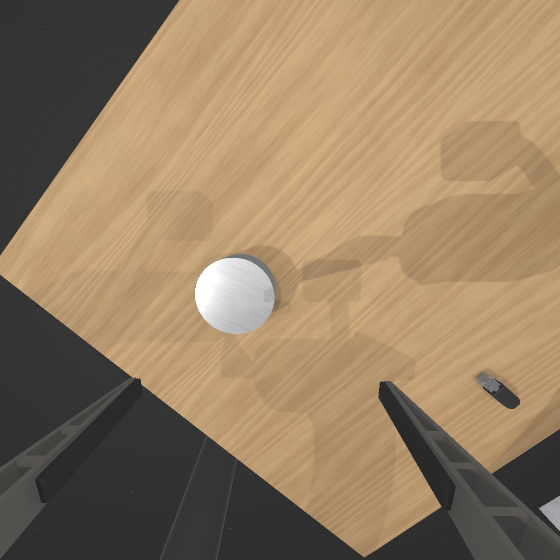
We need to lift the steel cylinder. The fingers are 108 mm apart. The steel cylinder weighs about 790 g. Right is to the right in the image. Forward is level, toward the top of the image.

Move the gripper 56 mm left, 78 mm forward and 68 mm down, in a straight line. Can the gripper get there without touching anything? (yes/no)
yes

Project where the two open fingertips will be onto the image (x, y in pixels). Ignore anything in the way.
(107, 218) and (264, 219)
